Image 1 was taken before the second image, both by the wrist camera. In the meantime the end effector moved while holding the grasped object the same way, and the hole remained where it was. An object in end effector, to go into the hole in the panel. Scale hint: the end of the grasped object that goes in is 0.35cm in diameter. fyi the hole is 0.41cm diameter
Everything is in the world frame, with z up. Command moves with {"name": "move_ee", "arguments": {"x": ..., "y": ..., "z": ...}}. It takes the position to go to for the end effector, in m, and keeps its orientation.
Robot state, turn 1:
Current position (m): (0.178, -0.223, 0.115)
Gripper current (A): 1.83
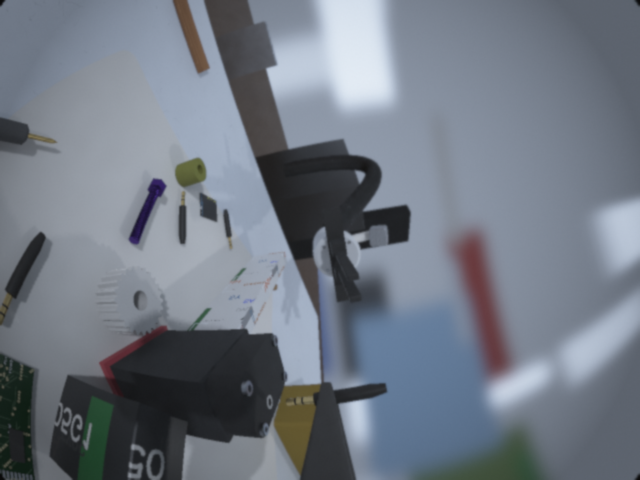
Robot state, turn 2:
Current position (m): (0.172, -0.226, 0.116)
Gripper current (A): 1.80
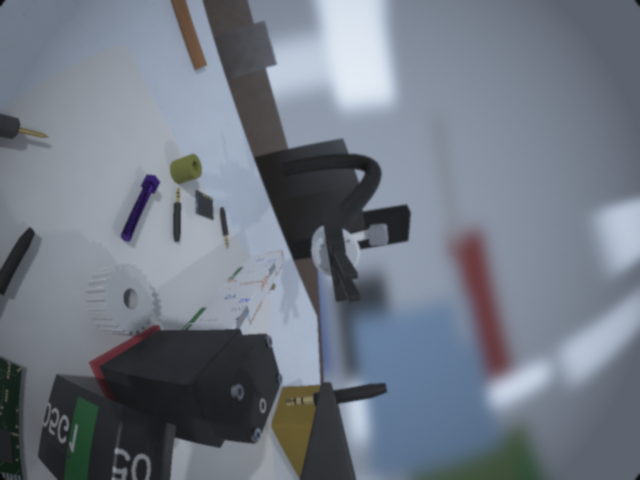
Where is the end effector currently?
(0.172, -0.226, 0.116)

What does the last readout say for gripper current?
1.80 A
